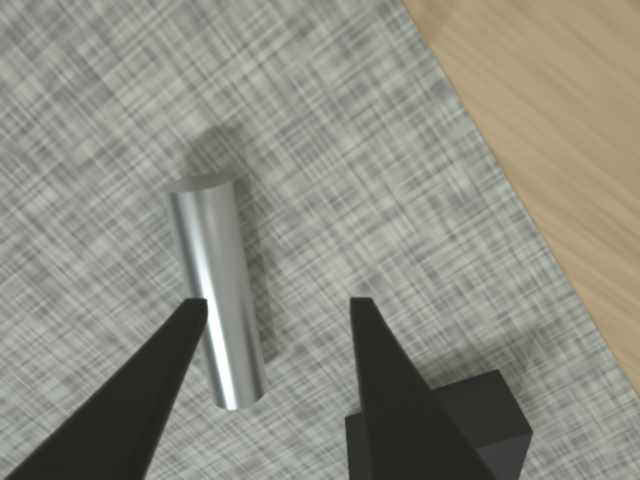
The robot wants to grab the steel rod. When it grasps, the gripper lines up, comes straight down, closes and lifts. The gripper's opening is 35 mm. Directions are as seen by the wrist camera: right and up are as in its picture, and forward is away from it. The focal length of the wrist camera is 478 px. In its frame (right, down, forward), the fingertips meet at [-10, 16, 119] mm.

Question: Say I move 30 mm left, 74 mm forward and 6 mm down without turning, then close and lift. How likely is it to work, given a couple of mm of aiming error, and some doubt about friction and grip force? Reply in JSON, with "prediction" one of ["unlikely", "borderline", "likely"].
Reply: {"prediction": "likely"}

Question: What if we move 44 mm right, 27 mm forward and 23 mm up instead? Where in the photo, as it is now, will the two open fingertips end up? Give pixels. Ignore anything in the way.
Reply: [373, 219] and [488, 218]

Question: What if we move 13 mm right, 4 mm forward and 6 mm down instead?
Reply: [261, 326] and [397, 325]

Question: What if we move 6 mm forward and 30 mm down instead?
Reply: [214, 419] and [348, 418]

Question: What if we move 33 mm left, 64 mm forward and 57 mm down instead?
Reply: [161, 431] and [252, 430]

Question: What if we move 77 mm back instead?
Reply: [5, 428] and [403, 425]

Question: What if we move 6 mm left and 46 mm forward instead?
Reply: [223, 287] and [324, 287]

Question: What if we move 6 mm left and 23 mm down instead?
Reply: [184, 399] and [324, 398]

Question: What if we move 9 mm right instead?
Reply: [244, 306] and [384, 305]
